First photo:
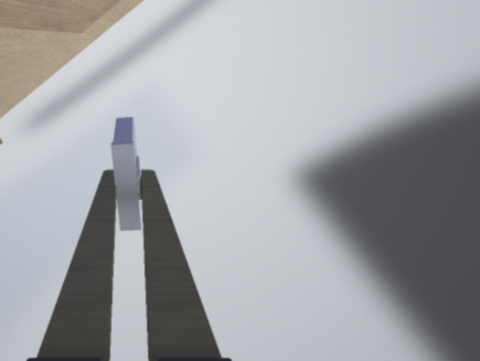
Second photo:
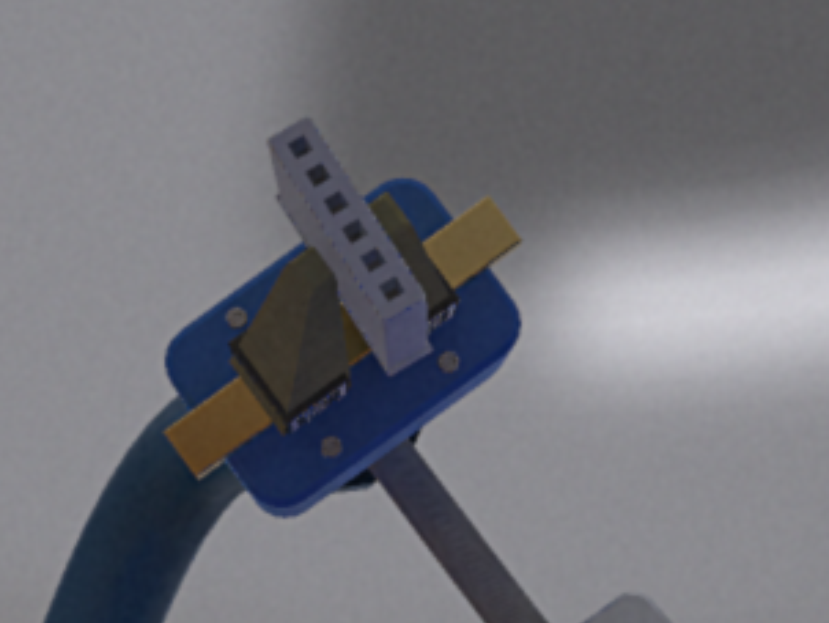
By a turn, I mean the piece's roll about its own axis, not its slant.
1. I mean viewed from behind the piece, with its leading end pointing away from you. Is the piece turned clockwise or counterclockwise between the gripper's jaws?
Counterclockwise

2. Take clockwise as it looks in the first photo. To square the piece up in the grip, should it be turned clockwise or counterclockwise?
Clockwise

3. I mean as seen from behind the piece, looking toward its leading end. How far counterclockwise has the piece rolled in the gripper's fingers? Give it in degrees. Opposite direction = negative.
+5
